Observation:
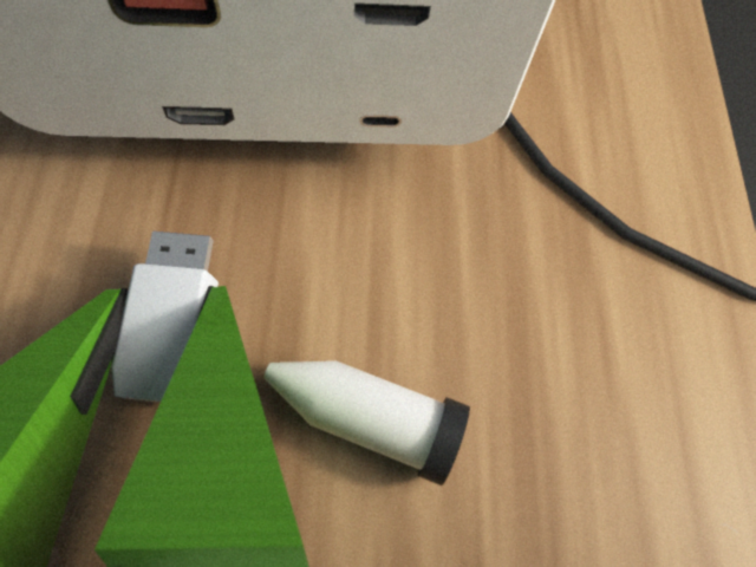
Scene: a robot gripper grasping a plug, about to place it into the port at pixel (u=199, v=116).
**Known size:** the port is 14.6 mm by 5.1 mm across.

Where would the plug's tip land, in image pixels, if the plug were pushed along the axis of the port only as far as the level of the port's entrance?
[195, 150]
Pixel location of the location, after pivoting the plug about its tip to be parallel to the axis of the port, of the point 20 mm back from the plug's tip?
[174, 314]
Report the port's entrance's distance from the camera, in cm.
15.4 cm
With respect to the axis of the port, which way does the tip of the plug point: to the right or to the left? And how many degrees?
4° right
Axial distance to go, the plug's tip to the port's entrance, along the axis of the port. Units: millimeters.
24.8 mm
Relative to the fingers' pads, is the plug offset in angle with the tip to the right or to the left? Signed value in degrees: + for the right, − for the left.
7
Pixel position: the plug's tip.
[184, 236]
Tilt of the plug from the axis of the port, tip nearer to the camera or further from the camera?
Nearer
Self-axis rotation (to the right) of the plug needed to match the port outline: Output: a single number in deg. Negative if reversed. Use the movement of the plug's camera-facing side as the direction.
6
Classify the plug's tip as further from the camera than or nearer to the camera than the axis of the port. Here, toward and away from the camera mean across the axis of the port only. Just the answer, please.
Further
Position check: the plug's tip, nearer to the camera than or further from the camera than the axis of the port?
Further
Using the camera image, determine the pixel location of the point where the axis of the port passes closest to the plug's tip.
[188, 207]
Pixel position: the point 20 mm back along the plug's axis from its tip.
[168, 317]
